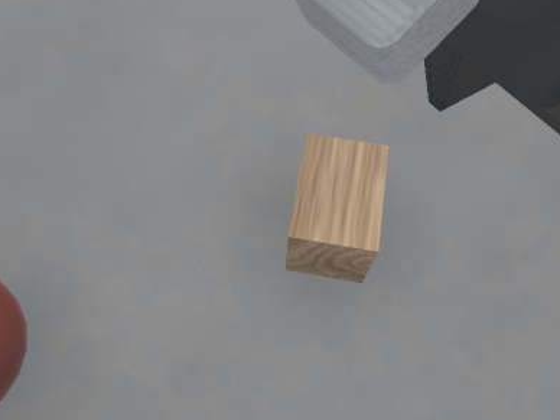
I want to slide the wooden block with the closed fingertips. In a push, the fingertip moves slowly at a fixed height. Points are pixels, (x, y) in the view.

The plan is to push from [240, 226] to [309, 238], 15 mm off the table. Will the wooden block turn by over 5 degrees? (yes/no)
yes
